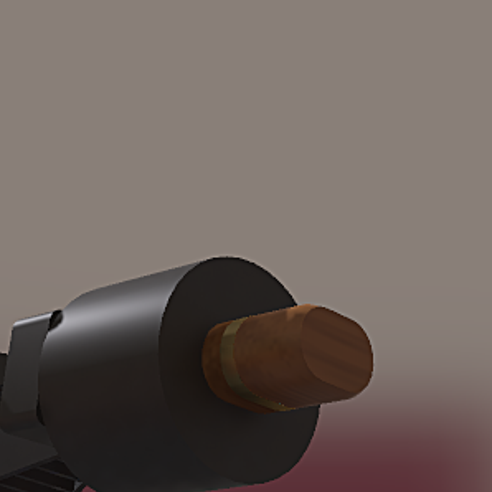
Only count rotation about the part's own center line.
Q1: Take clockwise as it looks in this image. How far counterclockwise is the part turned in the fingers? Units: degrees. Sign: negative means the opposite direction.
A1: 2.0

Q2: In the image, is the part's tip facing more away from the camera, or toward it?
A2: toward
